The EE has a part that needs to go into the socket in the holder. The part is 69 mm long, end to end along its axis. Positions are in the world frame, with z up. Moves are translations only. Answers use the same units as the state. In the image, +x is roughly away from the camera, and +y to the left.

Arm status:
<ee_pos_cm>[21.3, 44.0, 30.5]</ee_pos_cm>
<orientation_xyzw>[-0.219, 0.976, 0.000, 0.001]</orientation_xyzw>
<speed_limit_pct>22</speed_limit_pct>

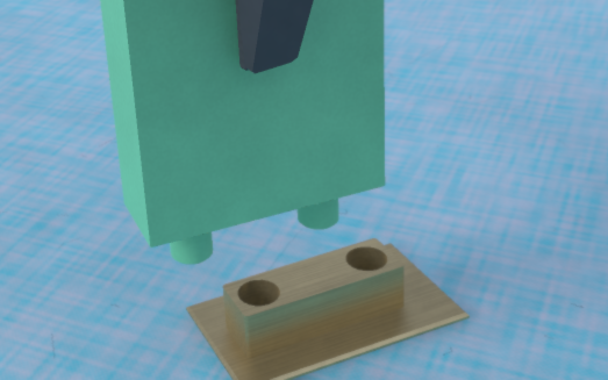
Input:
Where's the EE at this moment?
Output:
[21.3, 44.0, 30.5]
